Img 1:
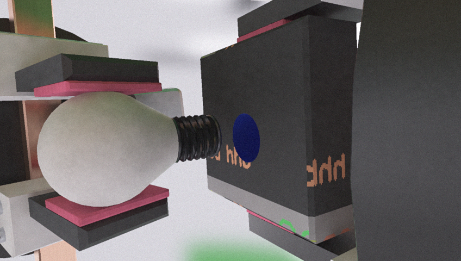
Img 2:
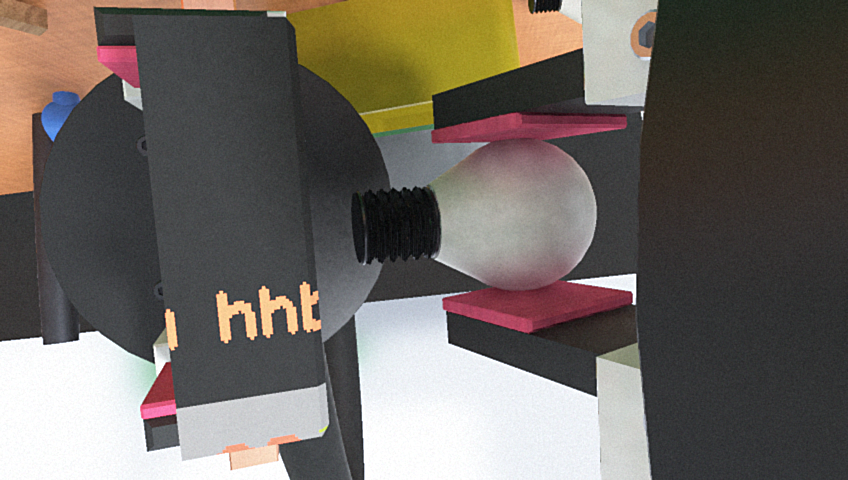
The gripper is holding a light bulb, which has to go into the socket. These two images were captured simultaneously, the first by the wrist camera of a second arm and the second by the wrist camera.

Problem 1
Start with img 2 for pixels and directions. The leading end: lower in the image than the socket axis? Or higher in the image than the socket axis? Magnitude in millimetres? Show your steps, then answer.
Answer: Leading end at x=356, y=228, socket at x=305, y=237
Gap along the axis ≈ 7.7 mm
Pushed straight in, it lands at x=306, y=232
Its miss has a component of 4.8 px toward the top of the picture
Scale that way ≈ 6.4 px/mm
Offset = 4.8 / 6.4 = 0.7 mm
Answer: Higher, 0.7 mm
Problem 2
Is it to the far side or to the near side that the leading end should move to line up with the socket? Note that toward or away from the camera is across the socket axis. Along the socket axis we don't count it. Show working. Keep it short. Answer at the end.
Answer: Img 2: leading end at x=356, y=228, socket at x=305, y=237
Img 1: leading end at x=212, y=135, socket at x=245, y=138
Let g be the gap along the axis, d the offset away from img 2's camera, and s the offset downward in img 2
s ≈ -0.7 mm
In img 2 it looks 7.8 mm out along the axis: 1.0 g - 0.03 d = 7.8
In img 1 it looks 8.9 mm out along the axis: 0.84 g - 0.53 d + 0.12 s = 8.9
Solving: g = 7.7 mm, d = -4.8 mm
Answer: Far side
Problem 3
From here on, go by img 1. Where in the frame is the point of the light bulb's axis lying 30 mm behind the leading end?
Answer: x=91, y=149
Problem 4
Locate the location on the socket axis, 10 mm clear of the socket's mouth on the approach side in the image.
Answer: x=212, y=142
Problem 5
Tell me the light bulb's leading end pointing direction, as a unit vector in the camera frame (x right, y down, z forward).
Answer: [0.85, -0.08, 0.51]
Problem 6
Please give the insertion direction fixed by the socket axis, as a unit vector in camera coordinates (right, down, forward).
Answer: [0.86, -0.08, 0.51]
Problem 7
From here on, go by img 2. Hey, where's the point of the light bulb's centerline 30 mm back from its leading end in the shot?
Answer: x=532, y=212
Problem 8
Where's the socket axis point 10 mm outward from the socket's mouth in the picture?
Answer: x=367, y=232
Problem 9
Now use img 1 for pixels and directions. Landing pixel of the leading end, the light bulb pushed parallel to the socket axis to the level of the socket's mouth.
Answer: x=235, y=132
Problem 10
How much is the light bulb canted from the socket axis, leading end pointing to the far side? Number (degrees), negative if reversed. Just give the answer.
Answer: 1
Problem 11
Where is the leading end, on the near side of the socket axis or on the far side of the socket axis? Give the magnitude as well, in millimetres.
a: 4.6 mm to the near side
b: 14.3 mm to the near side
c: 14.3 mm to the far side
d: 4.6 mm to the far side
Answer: d
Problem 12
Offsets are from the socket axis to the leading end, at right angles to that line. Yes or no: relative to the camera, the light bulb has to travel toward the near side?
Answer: Yes
